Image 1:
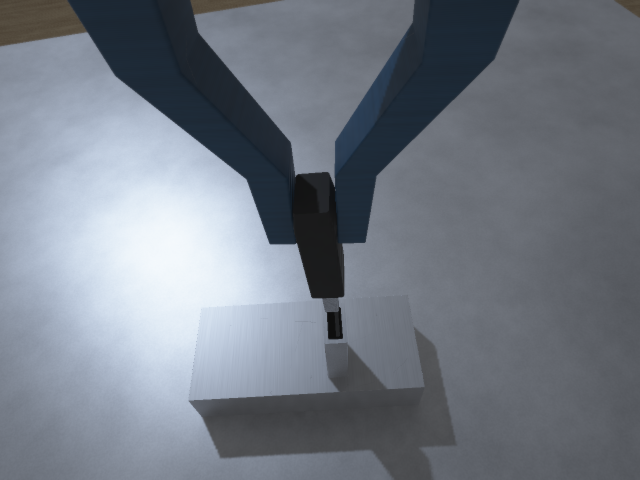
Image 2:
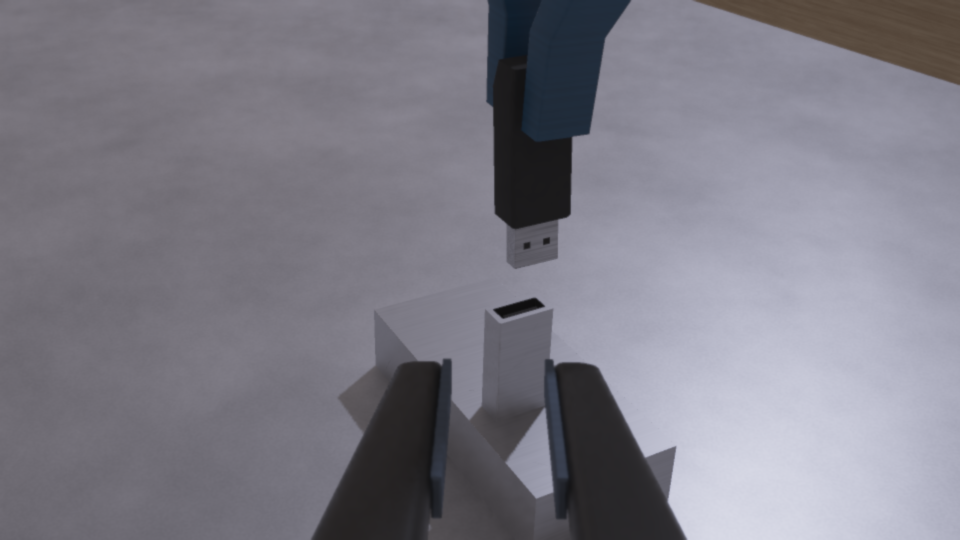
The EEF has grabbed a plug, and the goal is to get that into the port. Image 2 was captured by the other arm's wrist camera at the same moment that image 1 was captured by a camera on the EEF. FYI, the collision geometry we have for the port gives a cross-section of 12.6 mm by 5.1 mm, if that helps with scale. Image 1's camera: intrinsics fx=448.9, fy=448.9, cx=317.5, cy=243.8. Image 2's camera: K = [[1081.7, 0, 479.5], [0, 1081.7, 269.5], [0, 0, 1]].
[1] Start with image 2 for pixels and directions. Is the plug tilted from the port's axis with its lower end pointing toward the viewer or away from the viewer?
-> toward

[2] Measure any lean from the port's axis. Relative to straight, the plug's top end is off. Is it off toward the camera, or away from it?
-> away

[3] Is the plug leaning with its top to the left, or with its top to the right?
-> Top to the left

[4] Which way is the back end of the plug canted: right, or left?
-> It's canted left.

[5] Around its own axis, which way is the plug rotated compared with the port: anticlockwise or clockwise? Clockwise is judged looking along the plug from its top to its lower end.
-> clockwise

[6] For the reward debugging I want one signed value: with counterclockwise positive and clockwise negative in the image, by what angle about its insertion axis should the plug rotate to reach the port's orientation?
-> 4°

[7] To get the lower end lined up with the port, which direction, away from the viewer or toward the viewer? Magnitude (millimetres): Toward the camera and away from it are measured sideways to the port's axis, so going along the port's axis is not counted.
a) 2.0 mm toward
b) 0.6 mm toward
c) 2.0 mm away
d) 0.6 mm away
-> a
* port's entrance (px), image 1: (334, 322)
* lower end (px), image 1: (332, 296)
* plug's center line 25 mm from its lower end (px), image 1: (323, 252)
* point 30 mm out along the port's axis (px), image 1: (331, 274)
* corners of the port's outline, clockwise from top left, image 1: (326, 307), (340, 306), (343, 338), (328, 339)
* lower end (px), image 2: (532, 260)
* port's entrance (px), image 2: (519, 307)
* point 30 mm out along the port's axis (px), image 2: (524, 199)
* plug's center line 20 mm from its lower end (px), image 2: (532, 185)
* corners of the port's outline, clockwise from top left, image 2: (492, 309), (535, 296), (546, 306), (502, 319)
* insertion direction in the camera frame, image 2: [-0.03, 0.86, 0.51]
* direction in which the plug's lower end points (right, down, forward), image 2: [0.02, 0.88, 0.47]
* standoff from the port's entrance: 12.6 mm
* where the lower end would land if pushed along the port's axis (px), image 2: (529, 304)
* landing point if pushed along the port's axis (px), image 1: (333, 314)

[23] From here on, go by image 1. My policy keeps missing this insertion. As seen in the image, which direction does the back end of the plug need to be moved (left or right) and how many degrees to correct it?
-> Right, 4 degrees

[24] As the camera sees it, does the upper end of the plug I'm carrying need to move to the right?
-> Yes
